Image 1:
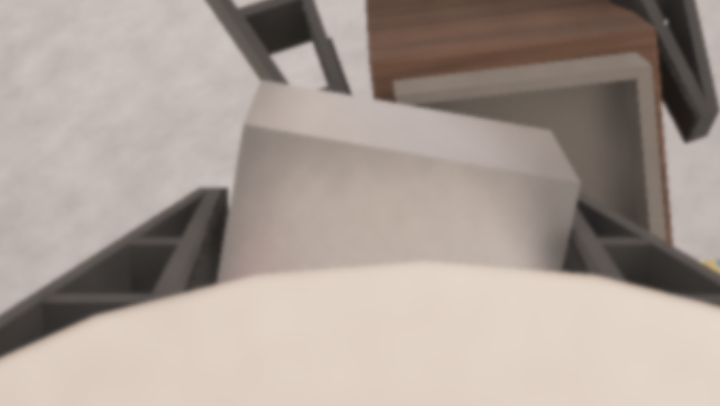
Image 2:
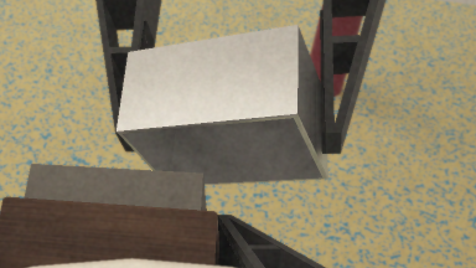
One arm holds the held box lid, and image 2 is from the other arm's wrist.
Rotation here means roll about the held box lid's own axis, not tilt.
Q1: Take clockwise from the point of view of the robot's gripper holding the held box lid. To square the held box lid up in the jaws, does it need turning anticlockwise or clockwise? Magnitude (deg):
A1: 10.4° anticlockwise
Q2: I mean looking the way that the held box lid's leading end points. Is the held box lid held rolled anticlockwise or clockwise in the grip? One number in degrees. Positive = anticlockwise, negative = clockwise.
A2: -10.4
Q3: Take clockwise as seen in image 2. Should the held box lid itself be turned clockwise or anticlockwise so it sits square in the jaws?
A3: Clockwise
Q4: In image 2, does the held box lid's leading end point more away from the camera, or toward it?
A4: Toward
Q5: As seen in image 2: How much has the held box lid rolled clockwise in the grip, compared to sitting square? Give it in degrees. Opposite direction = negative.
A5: -10.4
